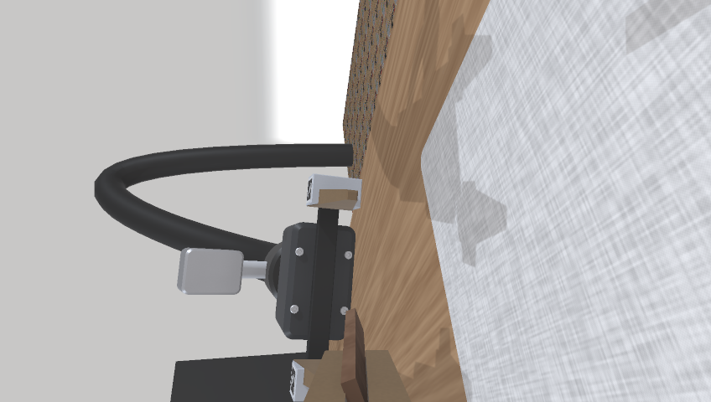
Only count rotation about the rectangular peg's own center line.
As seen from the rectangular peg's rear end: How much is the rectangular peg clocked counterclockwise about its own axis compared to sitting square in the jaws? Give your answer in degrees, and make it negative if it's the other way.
19

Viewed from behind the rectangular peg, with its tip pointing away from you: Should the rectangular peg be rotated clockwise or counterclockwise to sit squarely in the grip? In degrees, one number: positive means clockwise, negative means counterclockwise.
19

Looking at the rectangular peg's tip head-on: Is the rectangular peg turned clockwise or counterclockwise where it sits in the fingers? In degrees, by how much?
Clockwise, 19°

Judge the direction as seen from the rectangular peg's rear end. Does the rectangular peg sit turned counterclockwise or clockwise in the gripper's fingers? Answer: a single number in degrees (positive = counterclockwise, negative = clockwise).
19
